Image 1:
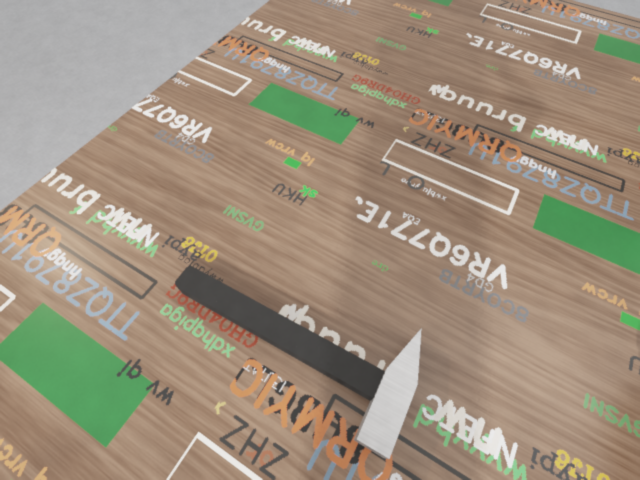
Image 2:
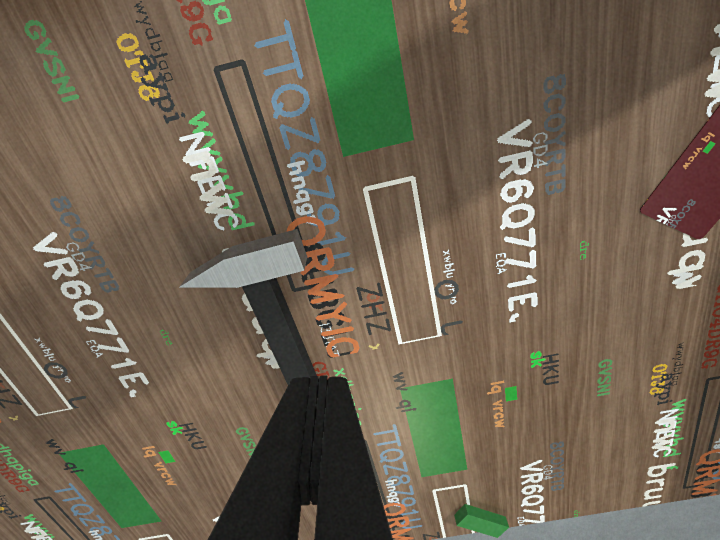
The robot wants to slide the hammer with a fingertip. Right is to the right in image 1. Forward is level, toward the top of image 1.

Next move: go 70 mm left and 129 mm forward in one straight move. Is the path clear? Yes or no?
Yes
